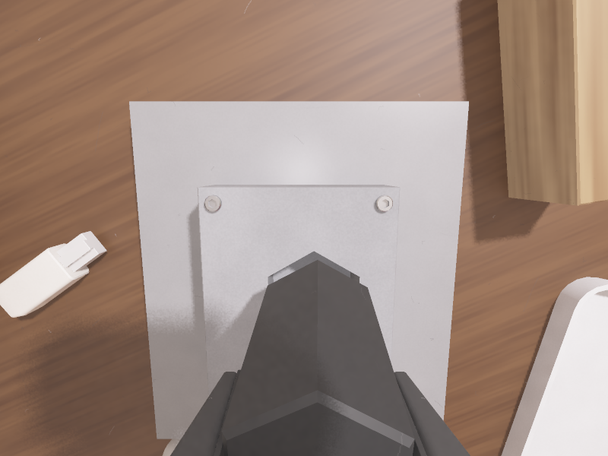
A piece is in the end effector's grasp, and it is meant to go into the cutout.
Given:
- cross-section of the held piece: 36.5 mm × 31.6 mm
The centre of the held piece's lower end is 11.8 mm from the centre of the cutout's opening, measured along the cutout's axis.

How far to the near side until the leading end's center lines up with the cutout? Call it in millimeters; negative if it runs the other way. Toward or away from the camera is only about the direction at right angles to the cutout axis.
-2.0
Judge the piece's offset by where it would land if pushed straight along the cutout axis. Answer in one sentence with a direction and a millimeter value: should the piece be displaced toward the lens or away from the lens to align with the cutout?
It should be displaced 2.0 mm away from the lens.
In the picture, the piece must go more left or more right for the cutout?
More left
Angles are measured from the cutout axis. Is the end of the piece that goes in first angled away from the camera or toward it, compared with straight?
toward
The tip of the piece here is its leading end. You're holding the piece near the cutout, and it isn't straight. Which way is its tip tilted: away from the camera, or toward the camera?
toward
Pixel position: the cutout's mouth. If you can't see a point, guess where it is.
[313, 301]
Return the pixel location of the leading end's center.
[316, 310]
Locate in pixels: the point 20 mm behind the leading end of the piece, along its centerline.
[316, 350]
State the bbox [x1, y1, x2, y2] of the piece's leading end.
[271, 265, 363, 351]
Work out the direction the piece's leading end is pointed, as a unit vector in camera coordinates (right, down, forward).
[0.05, -0.30, 0.95]
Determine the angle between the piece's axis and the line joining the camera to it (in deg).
32
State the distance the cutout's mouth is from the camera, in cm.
12.1 cm
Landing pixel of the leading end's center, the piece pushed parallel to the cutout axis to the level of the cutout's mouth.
[315, 296]
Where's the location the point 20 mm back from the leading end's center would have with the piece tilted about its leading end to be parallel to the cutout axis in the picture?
[320, 341]
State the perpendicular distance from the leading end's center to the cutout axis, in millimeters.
2.2
